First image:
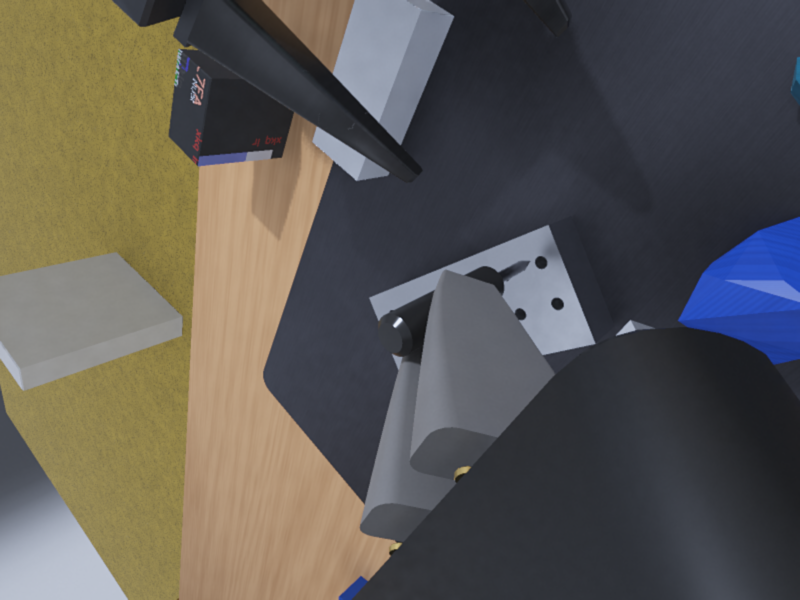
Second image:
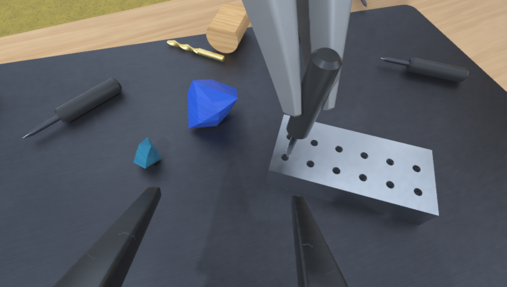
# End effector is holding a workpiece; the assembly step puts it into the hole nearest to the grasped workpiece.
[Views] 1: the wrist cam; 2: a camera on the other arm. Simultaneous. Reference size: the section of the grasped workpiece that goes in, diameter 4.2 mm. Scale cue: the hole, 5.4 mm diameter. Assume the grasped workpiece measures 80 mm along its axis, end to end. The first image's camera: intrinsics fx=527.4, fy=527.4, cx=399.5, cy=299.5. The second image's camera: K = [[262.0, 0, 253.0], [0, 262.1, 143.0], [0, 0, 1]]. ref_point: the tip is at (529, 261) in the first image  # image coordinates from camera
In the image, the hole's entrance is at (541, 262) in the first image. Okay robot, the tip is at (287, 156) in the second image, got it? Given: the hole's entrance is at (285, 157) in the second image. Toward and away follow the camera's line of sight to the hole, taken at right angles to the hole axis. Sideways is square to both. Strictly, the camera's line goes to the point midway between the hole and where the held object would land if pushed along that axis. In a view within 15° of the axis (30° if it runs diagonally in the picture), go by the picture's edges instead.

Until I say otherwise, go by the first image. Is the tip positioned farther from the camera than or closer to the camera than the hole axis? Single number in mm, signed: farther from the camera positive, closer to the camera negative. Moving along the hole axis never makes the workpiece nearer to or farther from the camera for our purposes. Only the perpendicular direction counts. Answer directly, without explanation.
0.9
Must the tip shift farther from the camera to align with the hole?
No
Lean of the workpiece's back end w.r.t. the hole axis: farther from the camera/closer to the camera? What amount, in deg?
Farther, 3°
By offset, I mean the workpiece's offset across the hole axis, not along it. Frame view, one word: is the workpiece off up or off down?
up
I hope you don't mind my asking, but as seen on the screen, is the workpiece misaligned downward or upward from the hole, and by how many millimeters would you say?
Upward, 2.4 mm
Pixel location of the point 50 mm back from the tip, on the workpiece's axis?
(452, 303)
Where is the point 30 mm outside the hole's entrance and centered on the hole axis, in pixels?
(502, 282)
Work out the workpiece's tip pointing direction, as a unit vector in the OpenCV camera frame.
[0.66, -0.32, 0.68]
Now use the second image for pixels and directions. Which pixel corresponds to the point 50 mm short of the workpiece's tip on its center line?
(308, 104)
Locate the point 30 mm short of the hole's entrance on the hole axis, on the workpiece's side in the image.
(292, 131)
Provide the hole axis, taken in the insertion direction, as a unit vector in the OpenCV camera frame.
[-0.04, 0.54, 0.84]
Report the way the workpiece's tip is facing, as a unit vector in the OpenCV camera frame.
[-0.10, 0.55, 0.83]
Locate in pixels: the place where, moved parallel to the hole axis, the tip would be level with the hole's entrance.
(286, 160)
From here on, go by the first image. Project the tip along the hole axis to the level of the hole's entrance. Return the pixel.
(536, 258)
